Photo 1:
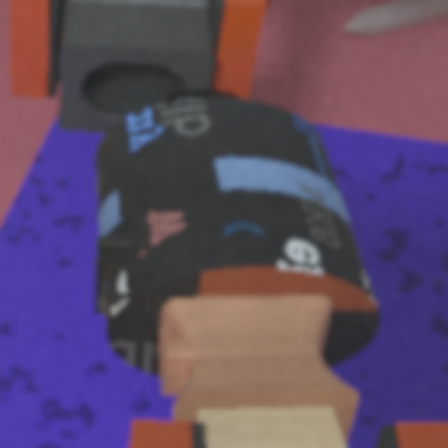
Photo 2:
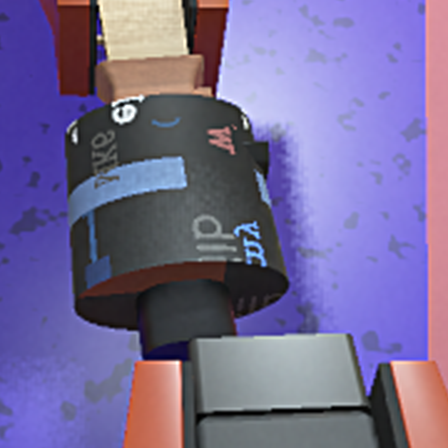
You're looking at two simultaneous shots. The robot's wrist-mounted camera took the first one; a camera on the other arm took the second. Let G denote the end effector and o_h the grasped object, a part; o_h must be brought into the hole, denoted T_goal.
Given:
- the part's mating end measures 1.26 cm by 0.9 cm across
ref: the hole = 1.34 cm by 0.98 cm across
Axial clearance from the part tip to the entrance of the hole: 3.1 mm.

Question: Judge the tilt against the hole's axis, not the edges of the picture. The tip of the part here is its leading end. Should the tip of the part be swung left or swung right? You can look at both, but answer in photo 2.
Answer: It should be swung left.

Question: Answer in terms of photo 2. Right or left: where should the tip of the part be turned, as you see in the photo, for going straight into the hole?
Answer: left

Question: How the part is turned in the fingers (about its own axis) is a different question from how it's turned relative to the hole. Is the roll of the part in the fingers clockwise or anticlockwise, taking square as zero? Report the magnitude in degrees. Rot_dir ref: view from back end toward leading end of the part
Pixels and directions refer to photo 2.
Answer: 2° clockwise

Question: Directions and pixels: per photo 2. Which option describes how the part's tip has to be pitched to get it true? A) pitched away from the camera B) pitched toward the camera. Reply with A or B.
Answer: B
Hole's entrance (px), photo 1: (133, 92)
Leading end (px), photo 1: (202, 115)
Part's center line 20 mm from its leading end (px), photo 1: (223, 222)
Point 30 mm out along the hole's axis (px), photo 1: (131, 279)
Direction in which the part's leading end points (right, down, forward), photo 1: [-0.07, -0.57, 0.82]
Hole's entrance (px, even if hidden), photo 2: (266, 372)
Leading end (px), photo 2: (191, 355)
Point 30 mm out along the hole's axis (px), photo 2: (237, 190)
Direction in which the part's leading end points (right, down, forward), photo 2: [0.12, 0.73, -0.68]
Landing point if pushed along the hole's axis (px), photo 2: (193, 378)
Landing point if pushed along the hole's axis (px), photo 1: (201, 99)
